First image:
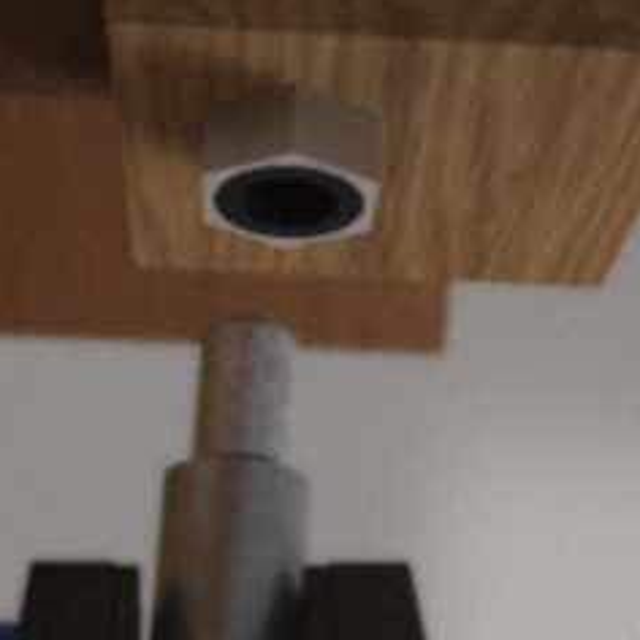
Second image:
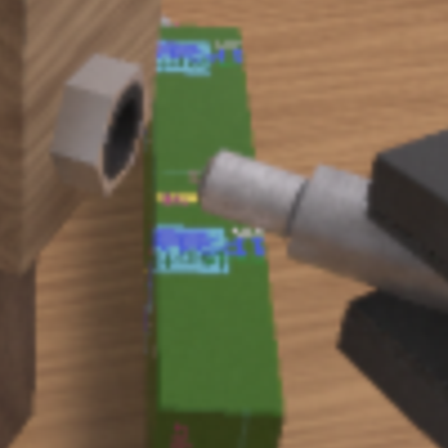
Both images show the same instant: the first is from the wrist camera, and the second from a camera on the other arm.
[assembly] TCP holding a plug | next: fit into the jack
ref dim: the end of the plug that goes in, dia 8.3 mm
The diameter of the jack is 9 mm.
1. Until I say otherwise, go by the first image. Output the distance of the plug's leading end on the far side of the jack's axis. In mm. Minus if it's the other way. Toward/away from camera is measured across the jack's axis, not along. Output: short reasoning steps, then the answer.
The first image: tip at (250, 328), jack at (289, 203)
The second image: tip at (205, 178), jack at (123, 132)
Let g be the gap along the axis, d the offset away from the first image's camera, and s the offset to the right in the first image
s ≈ -3.1 mm
In the first image it looks 10.7 mm out along the axis: 0.88 g + 0.47 d + 0.01 s = 10.7
In the second image it looks 2.8 mm across the axis (down is positive): -0.58 d - 0.81 s = 2.8
Solving: g = 12.5 mm, d = -0.5 mm
So: -0.5
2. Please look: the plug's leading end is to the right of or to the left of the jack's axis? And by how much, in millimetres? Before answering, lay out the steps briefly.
Tip at (250, 328), jack at (289, 203)
Gap along the axis ≈ 12.3 mm
Pushed straight in, it lands at (254, 199)
Its miss has a component of 35.0 px left
Scale that way ≈ 11.31 px/mm
Offset = 35.0 / 11.31 = 3.1 mm
So: 3.1 mm left
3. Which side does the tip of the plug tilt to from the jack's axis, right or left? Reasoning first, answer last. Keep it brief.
Tip at (250, 328)
20 mm back along its center line: (233, 550)
If it were straight, that would be at (243, 550)
The difference has a component of 10.4 px left
At about 12.01 px/mm, that's 10.4 / 12.01 = 0.9 mm
Its tail end leans asin(0.9 / 20) = 3° that way, so its tip points right
So: right
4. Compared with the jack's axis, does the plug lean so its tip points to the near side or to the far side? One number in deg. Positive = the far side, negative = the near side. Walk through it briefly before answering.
Tip at (250, 328)
20 mm back along its center line: (233, 550)
If it were straight, that would be at (243, 550)
The difference has a component of 0.2 px to the near side
At about 3.33 px/mm, that's 0.2 / 3.33 = 0.1 mm
Its tail end leans asin(0.1 / 20) = 0° that way
So: 0
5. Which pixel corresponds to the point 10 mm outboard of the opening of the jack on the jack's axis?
(286, 307)
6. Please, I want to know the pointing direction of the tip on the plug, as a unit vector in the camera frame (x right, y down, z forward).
[0.06, -0.96, 0.26]
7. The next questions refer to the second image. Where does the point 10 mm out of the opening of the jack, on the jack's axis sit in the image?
(192, 151)
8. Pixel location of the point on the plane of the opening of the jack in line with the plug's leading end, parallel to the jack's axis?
(120, 153)
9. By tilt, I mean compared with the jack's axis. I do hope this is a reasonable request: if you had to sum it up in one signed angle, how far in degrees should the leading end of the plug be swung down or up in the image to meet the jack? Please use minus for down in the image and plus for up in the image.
-2°
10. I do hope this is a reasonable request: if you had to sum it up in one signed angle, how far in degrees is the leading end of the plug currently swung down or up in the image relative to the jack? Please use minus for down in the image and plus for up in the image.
+2°
